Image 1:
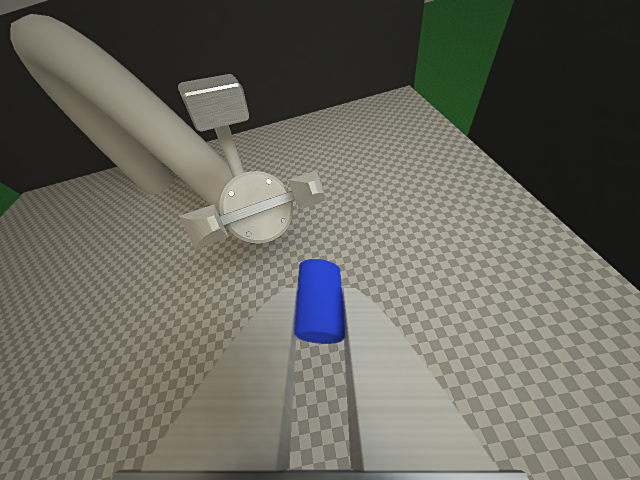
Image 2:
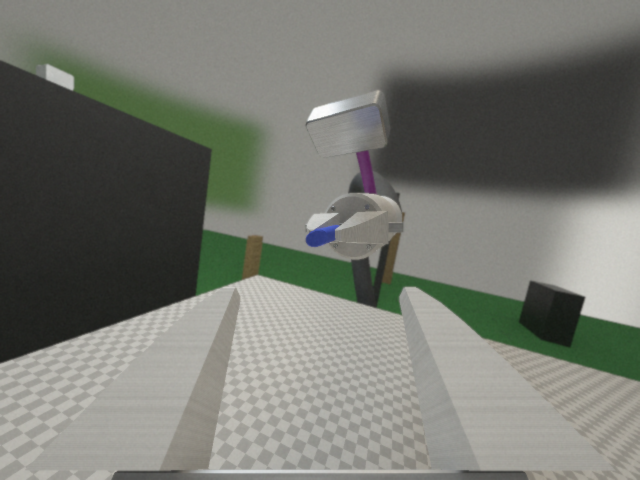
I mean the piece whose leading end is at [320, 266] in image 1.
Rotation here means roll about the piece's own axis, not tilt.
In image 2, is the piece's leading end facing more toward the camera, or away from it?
Toward
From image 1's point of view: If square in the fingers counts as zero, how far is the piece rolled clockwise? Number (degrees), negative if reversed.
18
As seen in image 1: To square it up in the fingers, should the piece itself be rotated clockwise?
No
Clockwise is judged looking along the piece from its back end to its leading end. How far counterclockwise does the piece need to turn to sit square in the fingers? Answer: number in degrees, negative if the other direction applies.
18
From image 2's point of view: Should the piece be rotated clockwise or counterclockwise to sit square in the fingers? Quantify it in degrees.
18° clockwise
